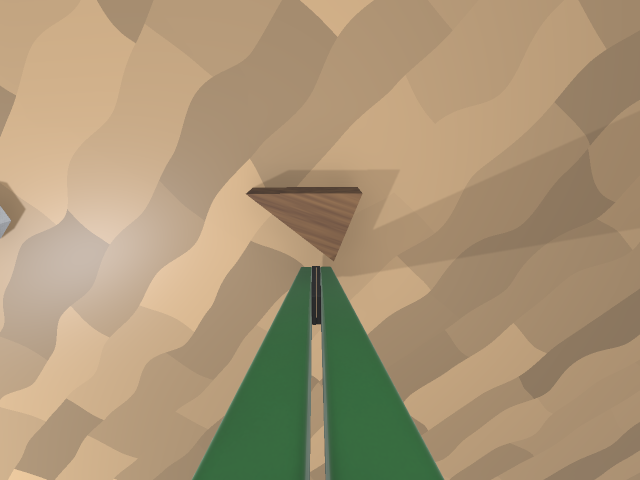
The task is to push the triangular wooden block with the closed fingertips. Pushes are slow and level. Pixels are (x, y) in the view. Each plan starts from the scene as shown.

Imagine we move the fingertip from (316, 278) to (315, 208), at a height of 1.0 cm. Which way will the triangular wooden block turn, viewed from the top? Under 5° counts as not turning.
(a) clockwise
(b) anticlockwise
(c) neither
b

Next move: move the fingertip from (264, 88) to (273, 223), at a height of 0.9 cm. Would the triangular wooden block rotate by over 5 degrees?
Yes.

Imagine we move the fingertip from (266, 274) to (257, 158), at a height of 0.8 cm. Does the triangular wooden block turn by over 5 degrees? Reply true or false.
true
